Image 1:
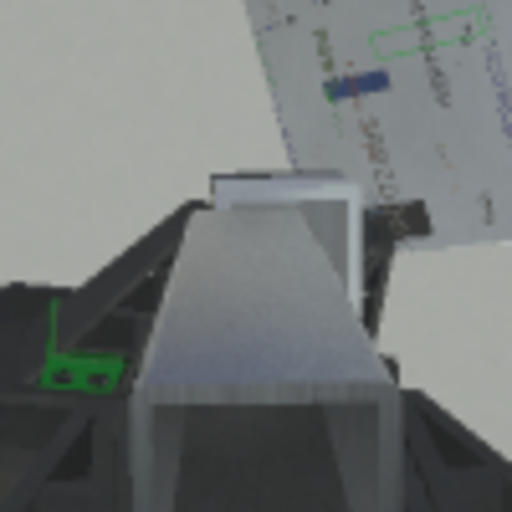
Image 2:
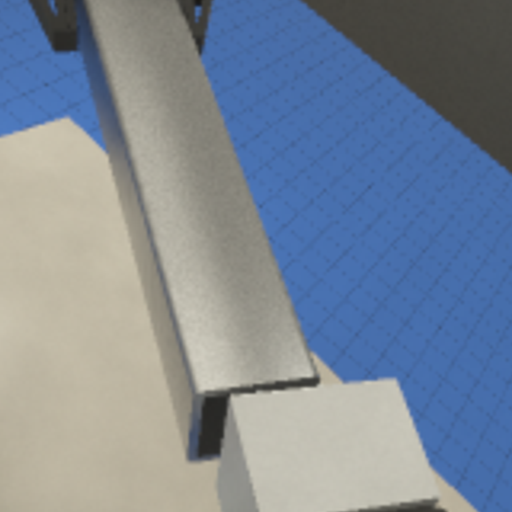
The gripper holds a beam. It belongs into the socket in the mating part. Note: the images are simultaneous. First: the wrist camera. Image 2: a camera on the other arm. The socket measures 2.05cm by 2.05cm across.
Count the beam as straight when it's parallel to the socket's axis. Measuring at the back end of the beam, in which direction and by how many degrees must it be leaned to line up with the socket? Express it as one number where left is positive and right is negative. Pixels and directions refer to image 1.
-2.3°
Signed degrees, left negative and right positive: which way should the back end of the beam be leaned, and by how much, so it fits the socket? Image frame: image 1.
+2.3°
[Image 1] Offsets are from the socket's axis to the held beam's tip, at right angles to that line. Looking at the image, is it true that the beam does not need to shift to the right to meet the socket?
No
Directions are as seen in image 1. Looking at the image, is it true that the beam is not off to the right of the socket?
Yes
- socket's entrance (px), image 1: [289, 259]
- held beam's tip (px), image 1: [247, 266]
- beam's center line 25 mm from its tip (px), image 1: [249, 289]
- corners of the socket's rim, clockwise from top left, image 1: [230, 202], [347, 199], [347, 315], [232, 317]
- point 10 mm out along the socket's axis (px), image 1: [294, 267]
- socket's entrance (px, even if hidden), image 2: [300, 433]
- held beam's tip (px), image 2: [251, 421]
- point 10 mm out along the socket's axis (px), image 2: [285, 383]
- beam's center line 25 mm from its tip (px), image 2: [214, 304]
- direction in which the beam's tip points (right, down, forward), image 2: [0.28, 0.84, -0.46]
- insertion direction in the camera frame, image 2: [0.25, 0.84, -0.48]
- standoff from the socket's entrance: 2.8 mm
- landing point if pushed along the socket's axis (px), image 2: [255, 436]
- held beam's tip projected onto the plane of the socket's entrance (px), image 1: [247, 264]
